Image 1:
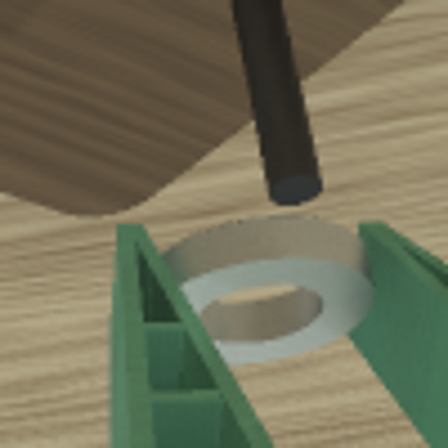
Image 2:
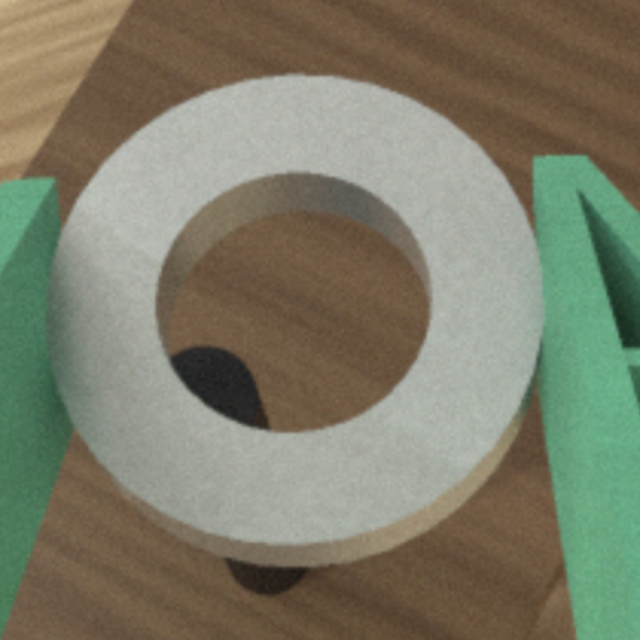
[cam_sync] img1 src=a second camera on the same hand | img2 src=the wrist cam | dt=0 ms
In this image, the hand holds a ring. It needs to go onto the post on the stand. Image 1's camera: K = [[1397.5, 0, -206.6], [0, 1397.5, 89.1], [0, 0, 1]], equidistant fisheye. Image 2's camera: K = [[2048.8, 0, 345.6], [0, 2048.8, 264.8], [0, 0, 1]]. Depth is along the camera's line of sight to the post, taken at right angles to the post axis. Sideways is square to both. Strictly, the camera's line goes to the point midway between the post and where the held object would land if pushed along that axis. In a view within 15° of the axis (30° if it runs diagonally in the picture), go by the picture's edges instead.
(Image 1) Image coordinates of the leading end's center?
(254, 273)
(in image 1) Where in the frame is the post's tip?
(295, 191)
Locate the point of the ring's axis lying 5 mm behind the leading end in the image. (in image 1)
(259, 312)
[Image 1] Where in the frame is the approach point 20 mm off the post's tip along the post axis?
(323, 343)
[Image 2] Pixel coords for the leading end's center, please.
(300, 333)
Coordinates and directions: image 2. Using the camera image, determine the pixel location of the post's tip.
(201, 399)
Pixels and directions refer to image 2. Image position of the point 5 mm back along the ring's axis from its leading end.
(293, 301)
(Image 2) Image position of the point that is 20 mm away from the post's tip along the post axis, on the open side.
(154, 289)
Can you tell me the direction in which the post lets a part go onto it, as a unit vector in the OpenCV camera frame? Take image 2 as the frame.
[0.05, 0.34, 0.94]
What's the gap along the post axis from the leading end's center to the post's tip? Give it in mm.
10.8 mm
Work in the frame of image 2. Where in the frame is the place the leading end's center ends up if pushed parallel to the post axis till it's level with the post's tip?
(314, 388)
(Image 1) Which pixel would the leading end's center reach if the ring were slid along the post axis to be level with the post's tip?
(240, 193)
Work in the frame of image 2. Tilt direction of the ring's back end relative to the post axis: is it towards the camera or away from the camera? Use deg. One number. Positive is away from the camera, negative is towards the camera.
1
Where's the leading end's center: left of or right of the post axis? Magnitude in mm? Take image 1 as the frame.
6.5 mm left
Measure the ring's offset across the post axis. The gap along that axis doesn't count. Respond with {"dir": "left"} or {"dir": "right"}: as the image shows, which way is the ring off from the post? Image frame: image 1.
{"dir": "left"}
